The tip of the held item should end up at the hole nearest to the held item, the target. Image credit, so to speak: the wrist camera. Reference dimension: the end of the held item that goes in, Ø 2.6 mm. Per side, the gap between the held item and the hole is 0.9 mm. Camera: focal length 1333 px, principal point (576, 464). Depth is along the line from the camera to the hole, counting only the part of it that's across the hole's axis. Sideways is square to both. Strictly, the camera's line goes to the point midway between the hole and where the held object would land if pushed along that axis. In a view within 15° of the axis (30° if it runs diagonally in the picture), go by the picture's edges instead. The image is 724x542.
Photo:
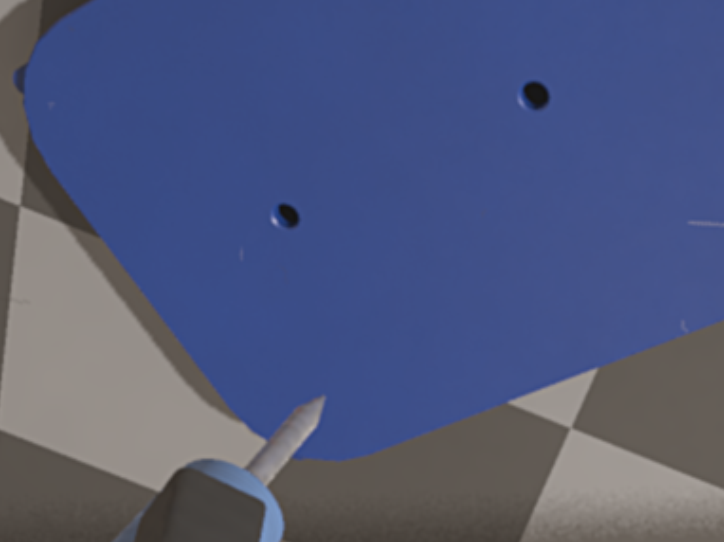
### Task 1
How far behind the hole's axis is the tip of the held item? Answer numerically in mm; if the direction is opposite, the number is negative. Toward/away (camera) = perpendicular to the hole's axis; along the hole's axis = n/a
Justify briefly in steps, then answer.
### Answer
Tip at (323, 396), hole at (534, 96)
Gap along the axis ≈ 87.4 mm
Pushed straight in, it lands at (505, 95)
Its miss has a component of 14.4 px away from the viewer
Scale that way ≈ 6.09 px/mm
Offset = 14.4 / 6.09 = 2.4 mm
Answer: 2.4
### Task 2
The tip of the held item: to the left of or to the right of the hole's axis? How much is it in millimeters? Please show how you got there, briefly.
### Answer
Tip at (323, 396), hole at (534, 96)
Gap along the axis ≈ 87.4 mm
Pushed straight in, it lands at (505, 95)
Its miss has a component of 25.0 px to the left
Scale that way ≈ 6.59 px/mm
Offset = 25.0 / 6.59 = 3.8 mm
Answer: left, 3.8 mm
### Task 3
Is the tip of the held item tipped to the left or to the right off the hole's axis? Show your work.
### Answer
Tip at (323, 396)
10 mm back along its center line: (277, 450)
If it were straight, that would be at (289, 452)
The difference has a component of 11.5 px to the left
At about 10.63 px/mm, that's 11.5 / 10.63 = 1.1 mm
Its tail end leans asin(1.1 / 10) = 6° that way, so its tip points to the right
Answer: right
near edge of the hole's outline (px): (540, 84)
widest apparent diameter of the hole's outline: 29 px
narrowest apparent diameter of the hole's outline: 27 px
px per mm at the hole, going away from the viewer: 6.1
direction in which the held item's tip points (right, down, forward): [0.29, -0.55, 0.78]
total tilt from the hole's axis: 7°
